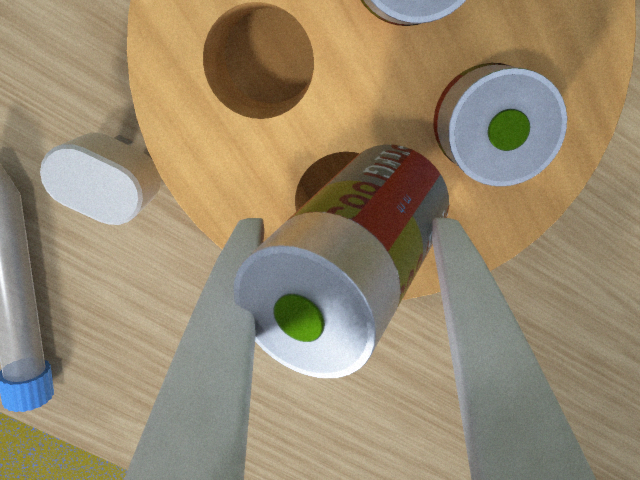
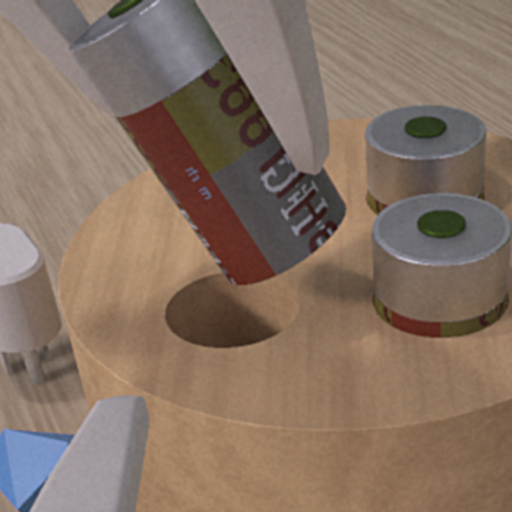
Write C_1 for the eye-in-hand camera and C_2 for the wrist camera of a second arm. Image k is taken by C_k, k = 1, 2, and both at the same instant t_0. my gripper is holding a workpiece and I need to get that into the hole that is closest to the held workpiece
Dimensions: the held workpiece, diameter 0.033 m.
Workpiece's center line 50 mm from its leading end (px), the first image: (322, 288)
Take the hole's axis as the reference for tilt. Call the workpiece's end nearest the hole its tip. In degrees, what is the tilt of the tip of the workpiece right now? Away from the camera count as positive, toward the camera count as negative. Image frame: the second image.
-9°
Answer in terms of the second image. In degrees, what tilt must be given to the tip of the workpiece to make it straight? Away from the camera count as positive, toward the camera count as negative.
+9°
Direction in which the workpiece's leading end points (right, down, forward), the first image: [0.42, -0.46, 0.78]
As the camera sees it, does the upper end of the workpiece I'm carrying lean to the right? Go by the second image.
No
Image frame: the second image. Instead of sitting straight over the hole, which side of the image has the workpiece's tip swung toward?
Right
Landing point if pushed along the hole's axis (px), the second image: (292, 307)
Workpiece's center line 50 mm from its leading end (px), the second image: (164, 51)
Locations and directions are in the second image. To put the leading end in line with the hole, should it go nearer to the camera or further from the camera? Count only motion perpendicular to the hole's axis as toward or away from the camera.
Further
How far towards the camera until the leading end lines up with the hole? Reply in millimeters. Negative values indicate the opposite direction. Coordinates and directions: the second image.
-2.7
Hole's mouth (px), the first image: (345, 201)
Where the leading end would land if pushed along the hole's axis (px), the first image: (386, 181)
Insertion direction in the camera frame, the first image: [0.00, -0.36, 0.93]
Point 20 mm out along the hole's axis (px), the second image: (222, 237)
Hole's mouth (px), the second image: (232, 307)
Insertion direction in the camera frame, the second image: [0.04, 0.75, 0.66]
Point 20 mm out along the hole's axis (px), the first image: (348, 221)
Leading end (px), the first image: (393, 197)
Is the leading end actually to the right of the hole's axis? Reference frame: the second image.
Yes
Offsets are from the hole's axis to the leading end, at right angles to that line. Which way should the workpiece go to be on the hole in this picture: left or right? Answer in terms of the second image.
left
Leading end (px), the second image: (286, 241)
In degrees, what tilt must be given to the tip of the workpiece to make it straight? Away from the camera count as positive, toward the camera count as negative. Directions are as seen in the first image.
+2°
